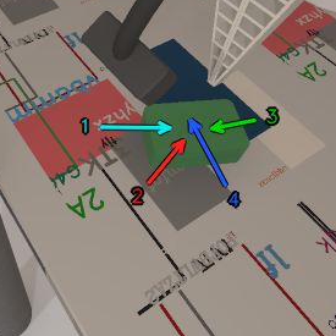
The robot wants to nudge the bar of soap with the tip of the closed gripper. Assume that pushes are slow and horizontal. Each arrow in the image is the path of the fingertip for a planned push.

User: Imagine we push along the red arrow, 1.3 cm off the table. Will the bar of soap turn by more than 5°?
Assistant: Yes.
